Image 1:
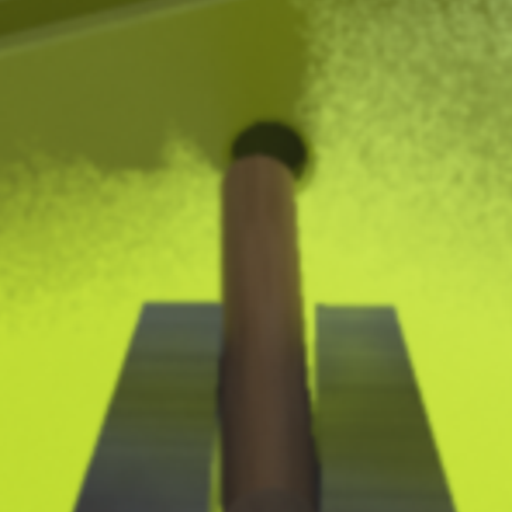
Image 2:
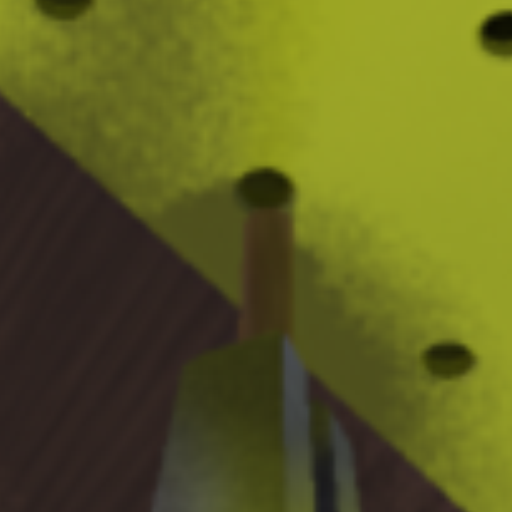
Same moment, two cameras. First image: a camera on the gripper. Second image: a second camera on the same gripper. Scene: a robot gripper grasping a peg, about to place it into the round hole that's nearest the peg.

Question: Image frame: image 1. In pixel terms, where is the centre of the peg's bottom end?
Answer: (257, 190)
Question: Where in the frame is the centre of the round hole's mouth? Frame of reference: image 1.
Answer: (268, 160)
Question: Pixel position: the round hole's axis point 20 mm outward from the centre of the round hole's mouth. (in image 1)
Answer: (266, 295)
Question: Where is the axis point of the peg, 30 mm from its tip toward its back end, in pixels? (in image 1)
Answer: (266, 429)
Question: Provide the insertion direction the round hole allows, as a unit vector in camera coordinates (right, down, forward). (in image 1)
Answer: [0.00, -0.45, 0.89]
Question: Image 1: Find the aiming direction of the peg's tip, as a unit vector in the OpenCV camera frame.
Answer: [-0.03, -0.47, 0.88]
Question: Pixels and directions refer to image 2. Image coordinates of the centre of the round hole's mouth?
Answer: (266, 193)
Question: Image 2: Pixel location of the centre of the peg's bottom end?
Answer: (269, 228)
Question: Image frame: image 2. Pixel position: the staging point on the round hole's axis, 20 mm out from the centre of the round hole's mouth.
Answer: (261, 340)
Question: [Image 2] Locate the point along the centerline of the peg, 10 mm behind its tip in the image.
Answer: (267, 299)
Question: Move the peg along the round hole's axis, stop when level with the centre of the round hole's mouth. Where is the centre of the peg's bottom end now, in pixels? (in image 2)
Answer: (270, 198)
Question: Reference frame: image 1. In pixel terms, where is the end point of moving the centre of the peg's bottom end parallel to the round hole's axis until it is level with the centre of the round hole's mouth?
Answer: (258, 162)
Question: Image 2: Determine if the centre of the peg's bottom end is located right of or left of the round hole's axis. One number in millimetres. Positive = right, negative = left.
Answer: 0
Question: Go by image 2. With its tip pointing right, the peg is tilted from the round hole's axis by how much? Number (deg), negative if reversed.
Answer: -0.2
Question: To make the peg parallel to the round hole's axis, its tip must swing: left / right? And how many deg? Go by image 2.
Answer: right, 0.2°
